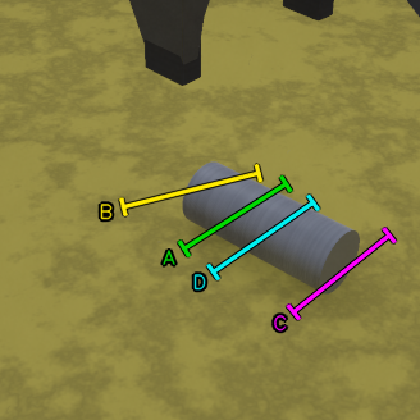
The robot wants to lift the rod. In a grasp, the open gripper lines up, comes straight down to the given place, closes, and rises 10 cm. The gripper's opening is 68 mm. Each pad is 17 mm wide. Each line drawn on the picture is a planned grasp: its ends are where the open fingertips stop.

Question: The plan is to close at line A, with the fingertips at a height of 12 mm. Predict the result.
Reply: It's held firmly, and lifts cleanly.
